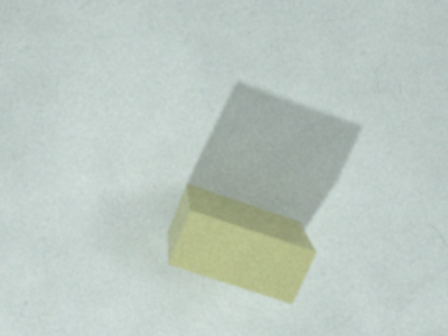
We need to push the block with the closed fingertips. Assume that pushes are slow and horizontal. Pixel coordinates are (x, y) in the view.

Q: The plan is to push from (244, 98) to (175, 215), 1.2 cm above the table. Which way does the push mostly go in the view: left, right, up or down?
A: down

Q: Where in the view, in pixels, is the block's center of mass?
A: (237, 241)

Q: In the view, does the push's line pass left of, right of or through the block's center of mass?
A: Left of it

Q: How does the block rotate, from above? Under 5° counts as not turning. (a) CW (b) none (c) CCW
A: c
